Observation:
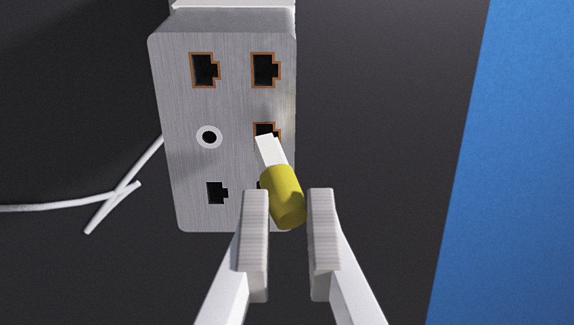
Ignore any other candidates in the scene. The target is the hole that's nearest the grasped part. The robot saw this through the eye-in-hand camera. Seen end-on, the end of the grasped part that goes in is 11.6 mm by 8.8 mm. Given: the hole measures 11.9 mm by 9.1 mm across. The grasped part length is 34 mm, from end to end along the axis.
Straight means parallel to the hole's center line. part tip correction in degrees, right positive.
20
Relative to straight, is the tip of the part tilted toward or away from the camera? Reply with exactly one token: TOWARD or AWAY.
TOWARD
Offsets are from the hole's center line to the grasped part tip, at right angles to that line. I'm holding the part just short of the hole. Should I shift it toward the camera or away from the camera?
I should shift it away from the camera.
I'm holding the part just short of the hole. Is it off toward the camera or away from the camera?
It's off toward the camera.
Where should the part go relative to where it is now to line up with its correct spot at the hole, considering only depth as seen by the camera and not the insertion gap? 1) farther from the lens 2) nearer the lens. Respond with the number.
1
